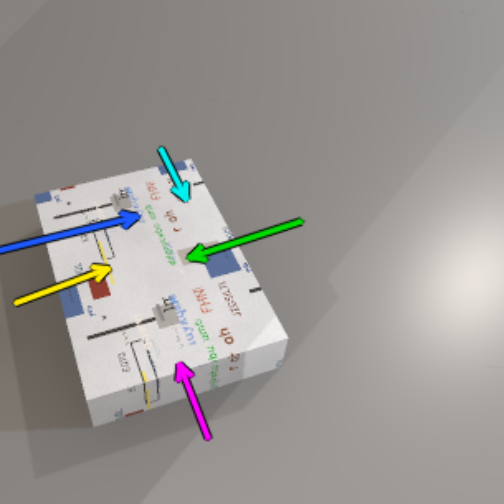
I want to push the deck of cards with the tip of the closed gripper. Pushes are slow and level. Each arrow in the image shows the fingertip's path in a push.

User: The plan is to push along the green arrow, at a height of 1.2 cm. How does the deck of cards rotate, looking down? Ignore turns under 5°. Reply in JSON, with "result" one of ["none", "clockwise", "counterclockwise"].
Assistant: {"result": "none"}
